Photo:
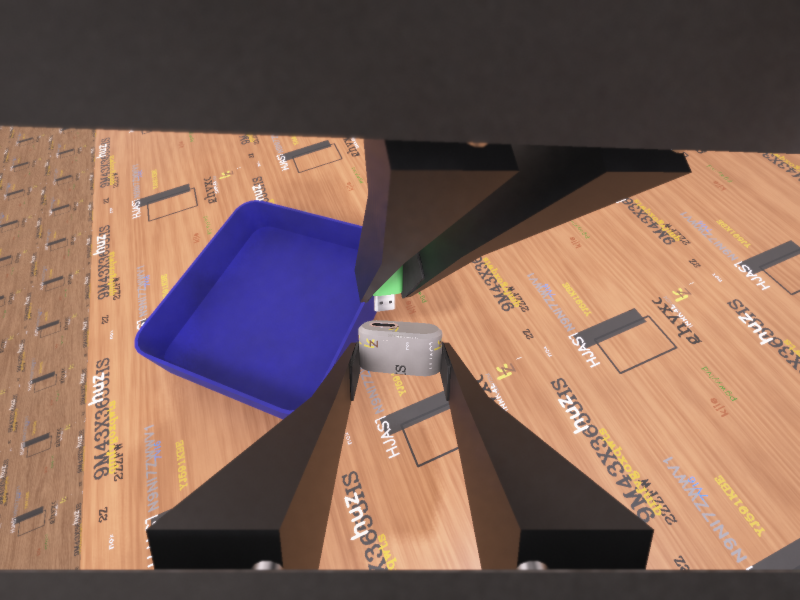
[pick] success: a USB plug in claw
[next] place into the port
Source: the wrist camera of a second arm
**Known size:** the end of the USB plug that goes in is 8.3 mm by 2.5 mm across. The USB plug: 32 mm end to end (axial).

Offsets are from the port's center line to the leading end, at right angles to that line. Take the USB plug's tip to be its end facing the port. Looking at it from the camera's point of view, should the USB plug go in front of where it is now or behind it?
front
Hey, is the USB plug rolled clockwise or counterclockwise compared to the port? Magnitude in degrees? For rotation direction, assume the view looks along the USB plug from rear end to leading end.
Counterclockwise, 32°
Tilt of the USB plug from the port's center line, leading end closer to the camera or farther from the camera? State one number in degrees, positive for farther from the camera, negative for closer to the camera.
1
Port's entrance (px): (383, 324)
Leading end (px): (384, 309)
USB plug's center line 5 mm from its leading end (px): (384, 297)
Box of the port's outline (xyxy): [372, 323, 395, 326]
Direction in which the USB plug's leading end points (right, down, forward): [0.00, 0.95, 0.30]
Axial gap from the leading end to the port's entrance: 5.3 mm
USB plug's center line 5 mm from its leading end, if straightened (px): (384, 297)
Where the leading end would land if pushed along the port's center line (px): (385, 322)
